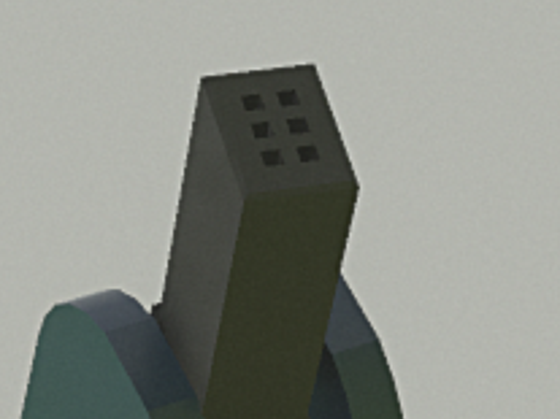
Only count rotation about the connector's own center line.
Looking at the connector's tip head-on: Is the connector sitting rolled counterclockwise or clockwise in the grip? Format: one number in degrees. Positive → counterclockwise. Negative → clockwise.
-11
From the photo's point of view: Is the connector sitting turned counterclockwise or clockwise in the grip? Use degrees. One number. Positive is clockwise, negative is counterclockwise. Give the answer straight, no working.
11
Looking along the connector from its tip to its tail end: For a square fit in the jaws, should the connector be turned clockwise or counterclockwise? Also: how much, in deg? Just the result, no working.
counterclockwise, 11 degrees
